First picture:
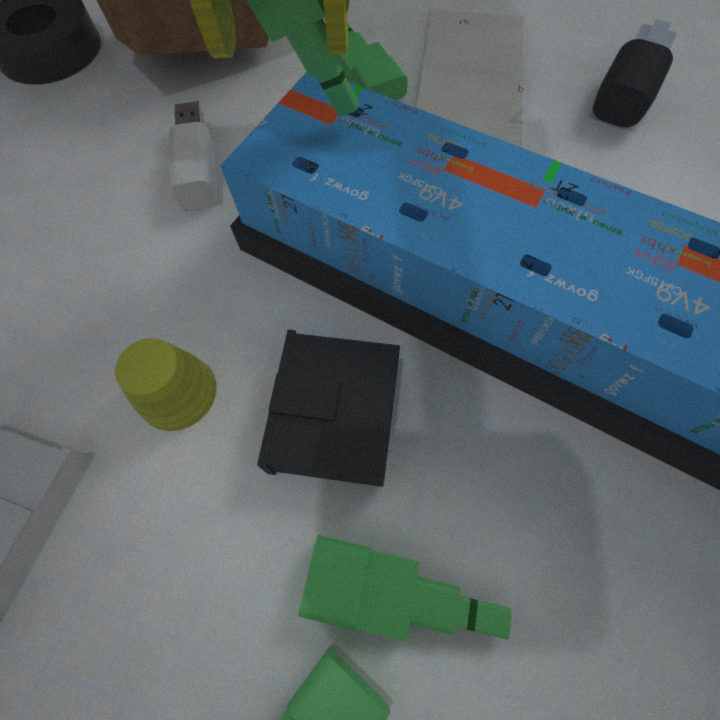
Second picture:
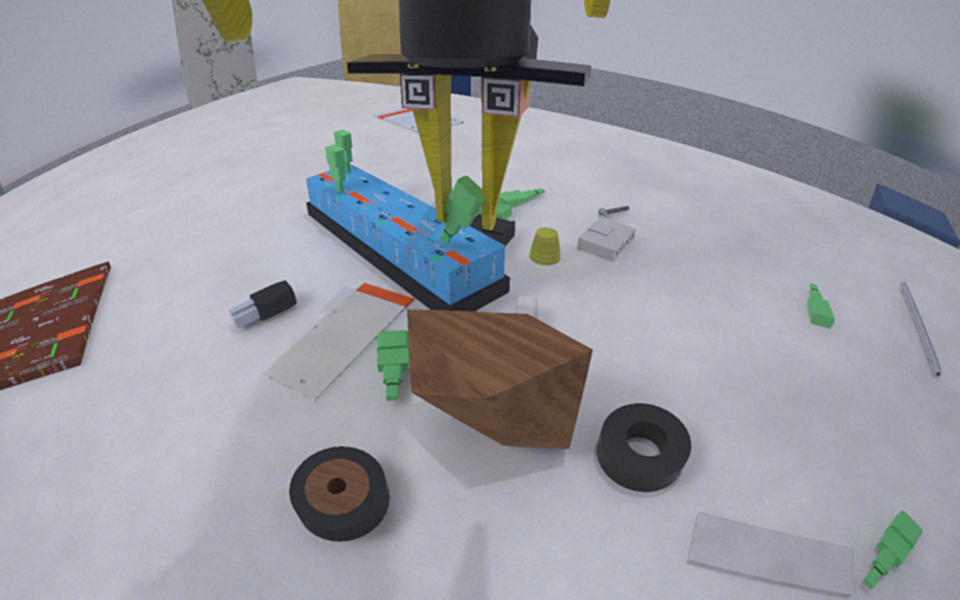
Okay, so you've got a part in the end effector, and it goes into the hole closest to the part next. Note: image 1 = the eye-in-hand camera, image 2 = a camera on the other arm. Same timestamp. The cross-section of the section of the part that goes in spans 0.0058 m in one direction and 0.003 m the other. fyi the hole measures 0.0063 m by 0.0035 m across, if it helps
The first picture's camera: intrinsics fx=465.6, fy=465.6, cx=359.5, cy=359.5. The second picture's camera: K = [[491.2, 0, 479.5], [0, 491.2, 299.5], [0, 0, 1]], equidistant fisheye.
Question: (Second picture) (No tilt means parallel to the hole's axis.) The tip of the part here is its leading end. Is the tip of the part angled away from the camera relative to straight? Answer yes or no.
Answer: yes
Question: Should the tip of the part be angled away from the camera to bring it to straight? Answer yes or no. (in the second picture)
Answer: no
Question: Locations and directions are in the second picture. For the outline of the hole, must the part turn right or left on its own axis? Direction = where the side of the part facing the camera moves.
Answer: left
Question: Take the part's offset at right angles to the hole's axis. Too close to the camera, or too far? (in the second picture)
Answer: Too far.
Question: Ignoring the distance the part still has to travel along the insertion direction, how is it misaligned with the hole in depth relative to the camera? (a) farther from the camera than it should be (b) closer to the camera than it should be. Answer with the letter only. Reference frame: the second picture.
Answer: a
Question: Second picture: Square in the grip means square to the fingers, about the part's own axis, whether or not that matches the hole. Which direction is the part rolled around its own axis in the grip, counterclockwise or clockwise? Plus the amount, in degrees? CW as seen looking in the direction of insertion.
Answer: clockwise, 21.5 degrees
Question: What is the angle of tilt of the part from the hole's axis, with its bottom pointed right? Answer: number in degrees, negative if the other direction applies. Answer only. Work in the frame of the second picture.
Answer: -19.9
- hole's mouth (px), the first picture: (351, 109)
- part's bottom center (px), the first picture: (348, 110)
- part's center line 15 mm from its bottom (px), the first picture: (314, 47)
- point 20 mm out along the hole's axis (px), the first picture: (346, 26)
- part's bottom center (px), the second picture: (444, 240)
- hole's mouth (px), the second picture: (440, 252)
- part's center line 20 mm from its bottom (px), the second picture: (456, 217)
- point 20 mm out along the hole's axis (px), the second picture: (438, 219)
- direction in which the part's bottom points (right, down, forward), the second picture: [-0.37, 0.51, 0.78]
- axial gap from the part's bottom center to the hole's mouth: 4.5 mm
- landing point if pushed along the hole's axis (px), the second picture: (444, 247)
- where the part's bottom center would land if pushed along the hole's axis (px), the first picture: (349, 126)
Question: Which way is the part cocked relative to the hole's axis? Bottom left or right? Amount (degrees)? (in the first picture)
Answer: right, 26.0 degrees
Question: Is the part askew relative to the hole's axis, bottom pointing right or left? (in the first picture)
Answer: right
